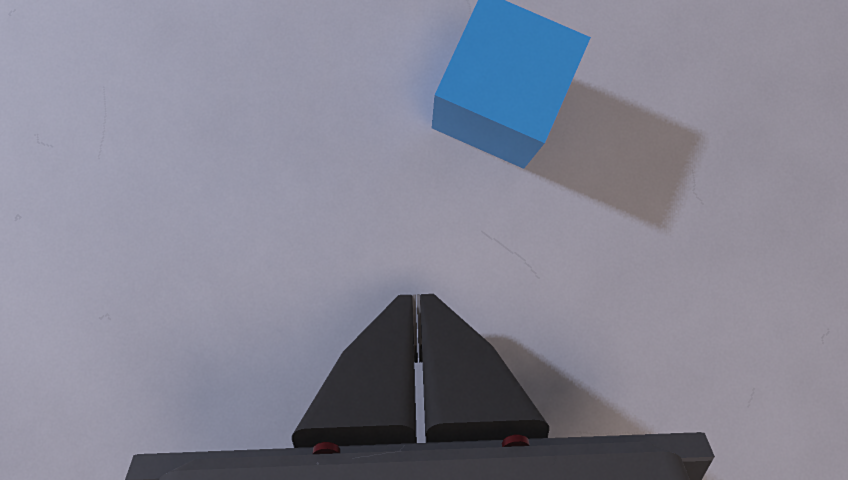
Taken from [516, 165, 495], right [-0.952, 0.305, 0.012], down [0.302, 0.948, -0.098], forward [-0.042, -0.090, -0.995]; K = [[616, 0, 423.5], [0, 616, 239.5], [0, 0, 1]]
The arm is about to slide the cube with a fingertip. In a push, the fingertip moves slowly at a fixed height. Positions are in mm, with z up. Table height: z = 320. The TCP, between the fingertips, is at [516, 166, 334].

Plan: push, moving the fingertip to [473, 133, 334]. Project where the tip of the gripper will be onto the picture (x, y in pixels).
[532, 137]

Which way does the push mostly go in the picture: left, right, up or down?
up

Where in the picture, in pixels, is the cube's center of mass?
[504, 86]

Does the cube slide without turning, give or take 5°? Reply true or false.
false
